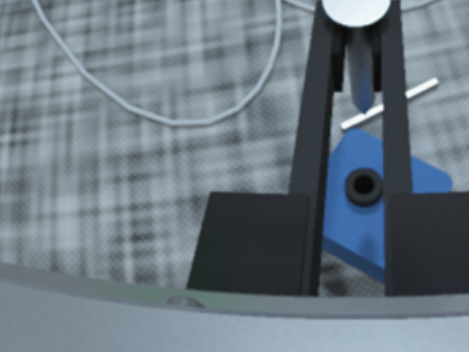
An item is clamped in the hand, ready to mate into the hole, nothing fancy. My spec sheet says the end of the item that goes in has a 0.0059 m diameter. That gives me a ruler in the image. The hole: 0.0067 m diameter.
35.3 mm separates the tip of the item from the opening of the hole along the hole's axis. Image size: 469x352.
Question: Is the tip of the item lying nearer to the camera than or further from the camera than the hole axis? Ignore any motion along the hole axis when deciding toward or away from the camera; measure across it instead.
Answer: Further

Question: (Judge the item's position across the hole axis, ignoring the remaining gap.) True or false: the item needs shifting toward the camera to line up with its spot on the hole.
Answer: True

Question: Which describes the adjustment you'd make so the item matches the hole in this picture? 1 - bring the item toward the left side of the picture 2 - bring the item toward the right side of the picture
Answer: 1

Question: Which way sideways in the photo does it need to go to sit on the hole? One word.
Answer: left
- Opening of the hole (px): x=363, y=184
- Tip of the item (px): x=364, y=114
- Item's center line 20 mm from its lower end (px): x=361, y=76
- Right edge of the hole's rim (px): x=374, y=183
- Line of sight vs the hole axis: 20°
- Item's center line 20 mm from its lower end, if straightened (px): x=361, y=76
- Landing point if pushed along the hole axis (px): x=368, y=165
